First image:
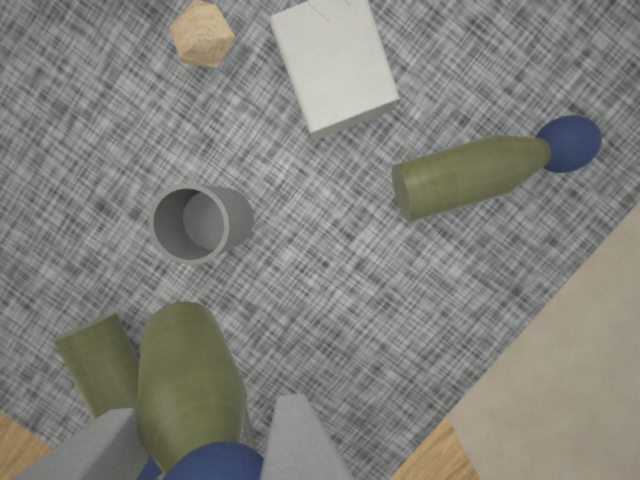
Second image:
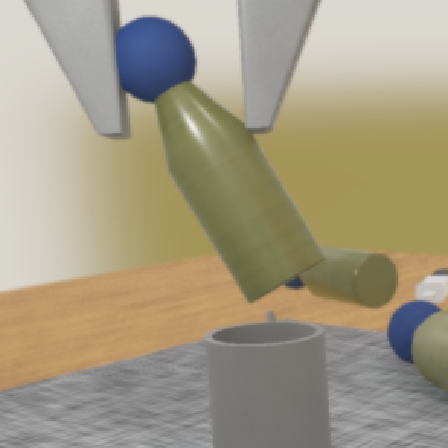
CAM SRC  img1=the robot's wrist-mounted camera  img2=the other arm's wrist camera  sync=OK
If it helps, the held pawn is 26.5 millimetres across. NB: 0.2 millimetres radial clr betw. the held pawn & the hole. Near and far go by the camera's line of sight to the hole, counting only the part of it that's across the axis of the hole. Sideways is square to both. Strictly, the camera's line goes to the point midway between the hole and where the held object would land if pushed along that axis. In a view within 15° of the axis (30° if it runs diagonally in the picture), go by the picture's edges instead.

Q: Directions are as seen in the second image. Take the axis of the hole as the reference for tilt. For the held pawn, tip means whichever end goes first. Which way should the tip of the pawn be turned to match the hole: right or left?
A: Left
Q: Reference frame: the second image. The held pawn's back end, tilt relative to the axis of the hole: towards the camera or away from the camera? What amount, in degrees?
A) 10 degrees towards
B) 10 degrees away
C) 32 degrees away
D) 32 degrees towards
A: B
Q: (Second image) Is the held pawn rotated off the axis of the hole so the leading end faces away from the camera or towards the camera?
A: Towards
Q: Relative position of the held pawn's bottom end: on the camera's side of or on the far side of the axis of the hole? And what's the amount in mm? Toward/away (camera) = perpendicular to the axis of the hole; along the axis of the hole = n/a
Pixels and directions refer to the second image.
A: Far side, 39.8 mm
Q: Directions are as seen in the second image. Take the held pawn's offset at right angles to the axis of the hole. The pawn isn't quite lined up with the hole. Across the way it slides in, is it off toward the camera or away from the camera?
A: away
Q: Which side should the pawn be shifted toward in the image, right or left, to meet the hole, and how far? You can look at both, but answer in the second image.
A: Left, 7.4 mm
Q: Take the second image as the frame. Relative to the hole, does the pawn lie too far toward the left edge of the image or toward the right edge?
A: It lies too far toward the right edge.
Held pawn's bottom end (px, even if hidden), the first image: (181, 334)
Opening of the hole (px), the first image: (188, 224)
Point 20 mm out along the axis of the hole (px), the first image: (161, 229)
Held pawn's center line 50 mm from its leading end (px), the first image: (199, 430)
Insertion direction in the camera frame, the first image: [0.03, -0.13, 0.99]
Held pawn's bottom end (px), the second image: (288, 281)
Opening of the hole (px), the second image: (264, 332)
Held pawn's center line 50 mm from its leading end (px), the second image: (196, 130)
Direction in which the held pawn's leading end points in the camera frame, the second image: [0.51, 0.85, 0.13]
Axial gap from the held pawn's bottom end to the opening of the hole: 6.7 mm
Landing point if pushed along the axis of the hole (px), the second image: (289, 304)
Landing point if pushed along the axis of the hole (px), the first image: (189, 327)
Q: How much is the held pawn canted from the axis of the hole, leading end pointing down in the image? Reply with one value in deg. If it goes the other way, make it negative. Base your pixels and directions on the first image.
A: -18
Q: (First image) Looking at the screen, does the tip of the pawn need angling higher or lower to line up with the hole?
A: Lower
